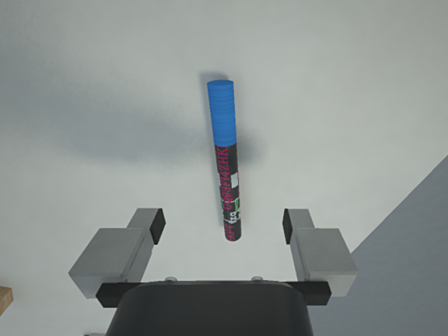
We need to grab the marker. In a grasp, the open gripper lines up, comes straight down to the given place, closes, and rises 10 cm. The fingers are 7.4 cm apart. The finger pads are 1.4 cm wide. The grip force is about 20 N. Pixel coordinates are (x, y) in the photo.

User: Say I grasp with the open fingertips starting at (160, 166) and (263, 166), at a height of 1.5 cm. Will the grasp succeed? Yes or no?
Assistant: No
